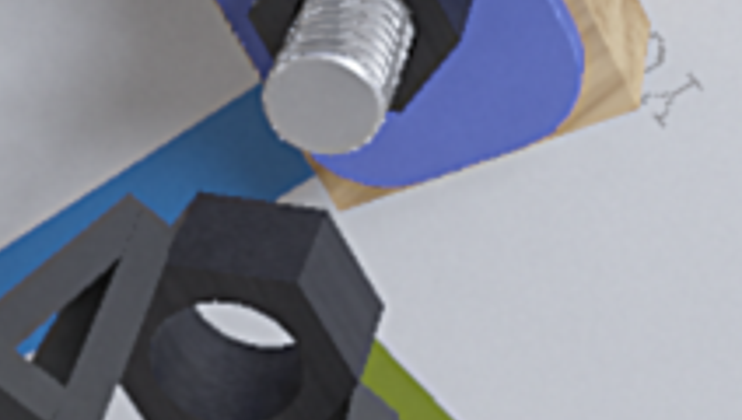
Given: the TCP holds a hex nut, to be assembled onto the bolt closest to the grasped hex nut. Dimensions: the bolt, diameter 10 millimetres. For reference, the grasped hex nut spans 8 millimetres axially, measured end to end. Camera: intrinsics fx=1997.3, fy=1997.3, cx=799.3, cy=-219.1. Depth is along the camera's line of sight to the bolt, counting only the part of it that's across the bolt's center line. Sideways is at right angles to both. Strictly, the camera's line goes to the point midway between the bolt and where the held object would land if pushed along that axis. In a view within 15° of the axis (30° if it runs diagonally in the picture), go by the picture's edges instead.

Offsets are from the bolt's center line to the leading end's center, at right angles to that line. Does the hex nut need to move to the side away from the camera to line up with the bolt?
No
